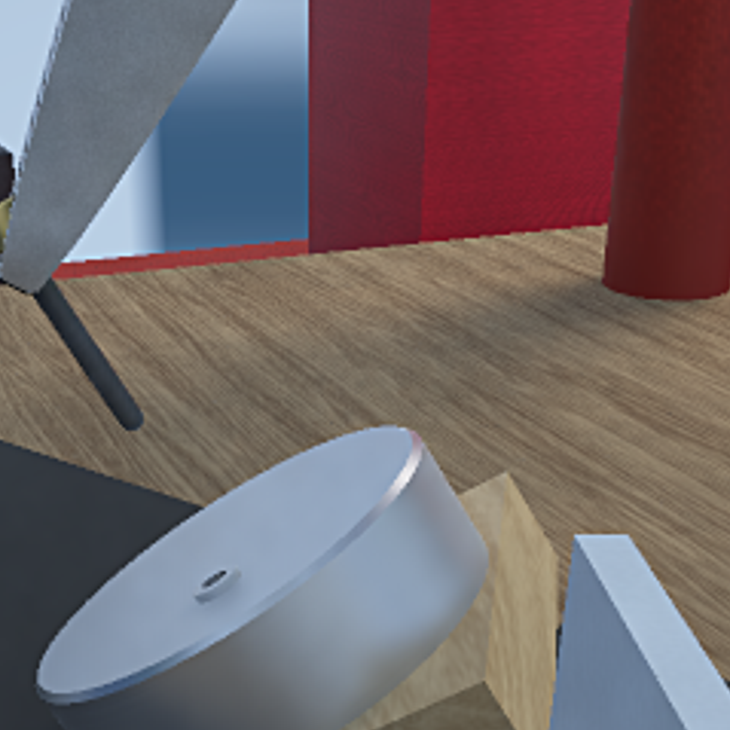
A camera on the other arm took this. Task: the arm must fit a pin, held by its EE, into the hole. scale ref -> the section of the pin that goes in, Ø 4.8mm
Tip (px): [138, 428]
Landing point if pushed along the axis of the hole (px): [233, 569]
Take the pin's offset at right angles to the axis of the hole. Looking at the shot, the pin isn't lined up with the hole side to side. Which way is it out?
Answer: Right
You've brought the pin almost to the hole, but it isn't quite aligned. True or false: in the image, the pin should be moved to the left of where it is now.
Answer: True
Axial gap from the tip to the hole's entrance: 3.27 cm
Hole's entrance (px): [214, 579]
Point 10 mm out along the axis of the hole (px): [185, 537]
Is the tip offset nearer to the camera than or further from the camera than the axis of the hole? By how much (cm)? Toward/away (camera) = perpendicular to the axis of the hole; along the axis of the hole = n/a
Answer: Can't tell exactly from this view: somewhere between 0.80 cm nearer and 0.20 cm further. A closer look or another angle would help.
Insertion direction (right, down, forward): [0.54, 0.79, 0.30]
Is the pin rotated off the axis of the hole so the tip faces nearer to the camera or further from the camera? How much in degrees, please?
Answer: 0.2° further
